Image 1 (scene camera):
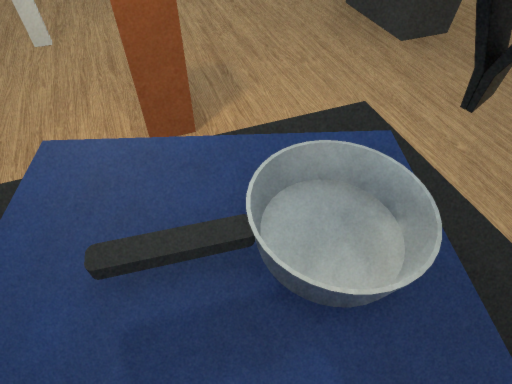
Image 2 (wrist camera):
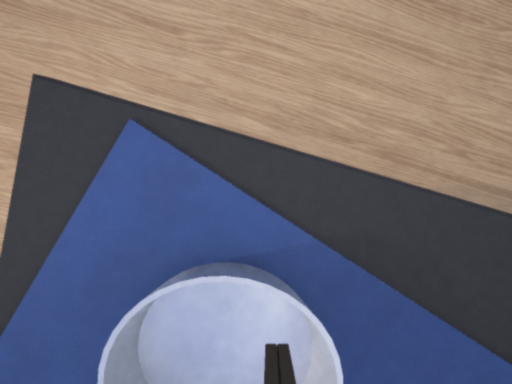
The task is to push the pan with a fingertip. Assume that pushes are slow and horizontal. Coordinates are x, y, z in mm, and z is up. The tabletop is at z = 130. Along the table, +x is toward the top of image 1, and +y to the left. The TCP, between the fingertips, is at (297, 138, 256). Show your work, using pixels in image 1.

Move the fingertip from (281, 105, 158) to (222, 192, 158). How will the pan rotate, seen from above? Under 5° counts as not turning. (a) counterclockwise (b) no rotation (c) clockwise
Center of mass: (325, 226)
Path: (461, 209) to (378, 271)
Looking along the push, its line passes 58 mm left of the center of mass.
Pushing on the left turns it clockwise.
Answer: c
